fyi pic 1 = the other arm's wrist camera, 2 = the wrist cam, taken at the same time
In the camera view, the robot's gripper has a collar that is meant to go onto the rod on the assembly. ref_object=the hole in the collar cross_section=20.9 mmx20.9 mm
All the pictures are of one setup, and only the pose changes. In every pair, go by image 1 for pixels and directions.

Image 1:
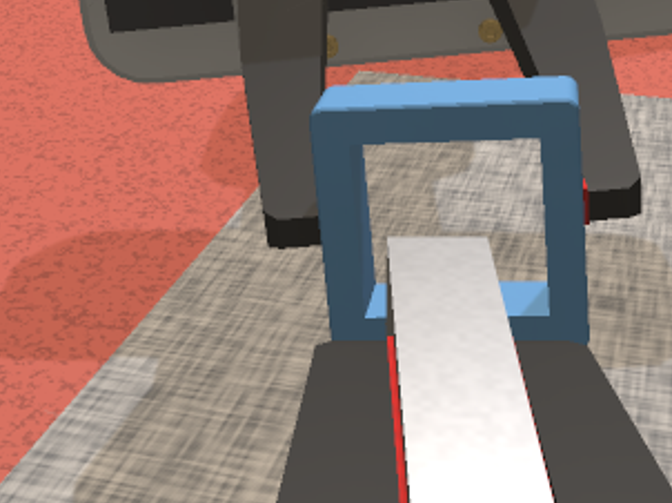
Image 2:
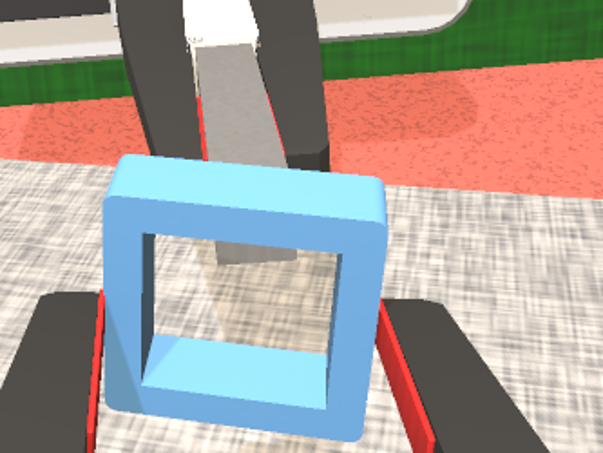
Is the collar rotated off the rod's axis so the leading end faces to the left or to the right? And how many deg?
Left, 8.7°
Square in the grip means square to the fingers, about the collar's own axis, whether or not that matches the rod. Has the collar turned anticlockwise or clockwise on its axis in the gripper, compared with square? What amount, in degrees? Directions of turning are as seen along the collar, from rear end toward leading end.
Anticlockwise, 0.4°
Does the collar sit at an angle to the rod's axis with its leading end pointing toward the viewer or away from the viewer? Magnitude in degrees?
Toward, 6.0°
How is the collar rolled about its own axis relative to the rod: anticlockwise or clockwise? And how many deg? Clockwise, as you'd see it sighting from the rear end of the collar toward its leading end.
Clockwise, 5.8°

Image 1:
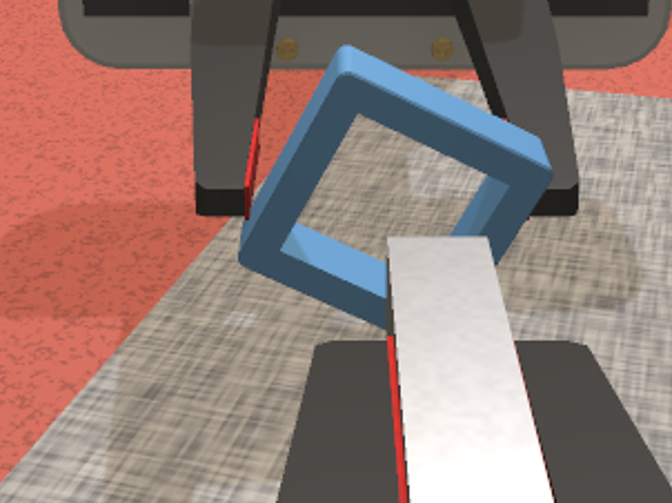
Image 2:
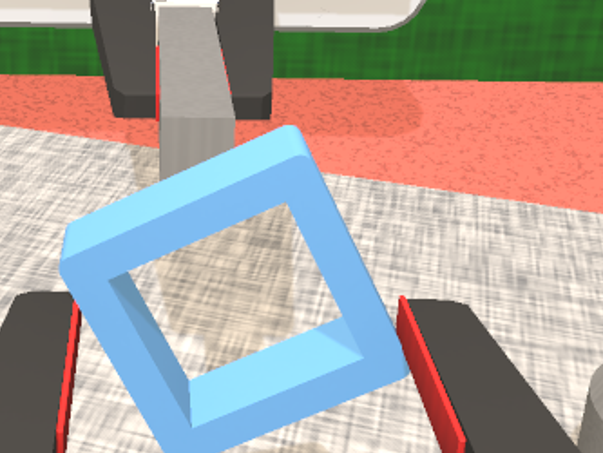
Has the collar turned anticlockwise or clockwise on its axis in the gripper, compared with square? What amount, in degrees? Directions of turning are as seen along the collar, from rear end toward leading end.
Anticlockwise, 27.3°
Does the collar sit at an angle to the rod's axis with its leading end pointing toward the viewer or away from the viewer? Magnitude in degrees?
Away, 1.2°
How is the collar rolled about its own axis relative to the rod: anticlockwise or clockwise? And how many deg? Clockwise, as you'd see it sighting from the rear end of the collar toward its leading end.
Anticlockwise, 27.3°
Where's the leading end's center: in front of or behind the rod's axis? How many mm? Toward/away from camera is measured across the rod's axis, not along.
Behind, 4.8 mm

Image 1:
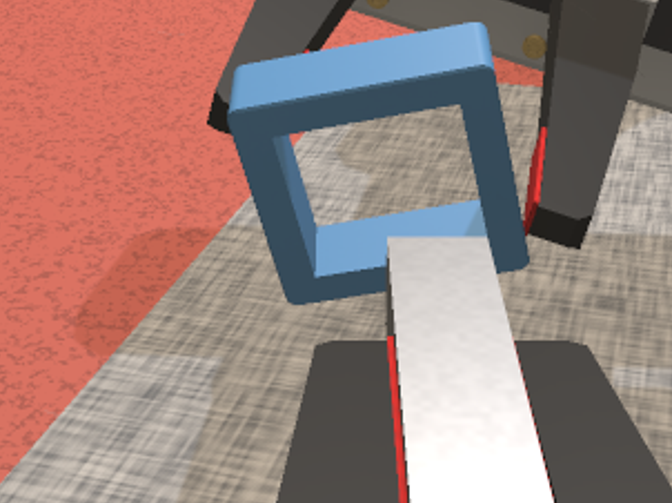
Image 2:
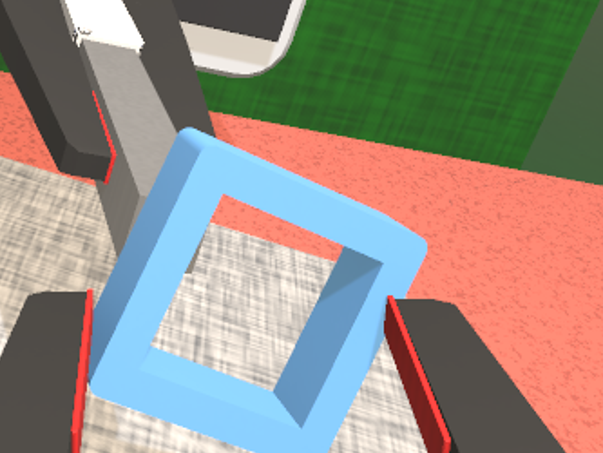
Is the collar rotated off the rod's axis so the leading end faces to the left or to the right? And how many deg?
Left, 2.2°
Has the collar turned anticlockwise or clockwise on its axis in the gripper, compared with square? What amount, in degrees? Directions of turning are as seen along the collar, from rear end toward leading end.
Clockwise, 25.1°
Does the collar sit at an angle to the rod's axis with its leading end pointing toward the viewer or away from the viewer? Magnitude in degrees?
Away, 12.8°
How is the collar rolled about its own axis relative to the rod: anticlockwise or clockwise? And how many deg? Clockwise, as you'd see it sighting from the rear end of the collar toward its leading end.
Clockwise, 12.6°
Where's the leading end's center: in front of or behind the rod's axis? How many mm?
In front, 3.5 mm
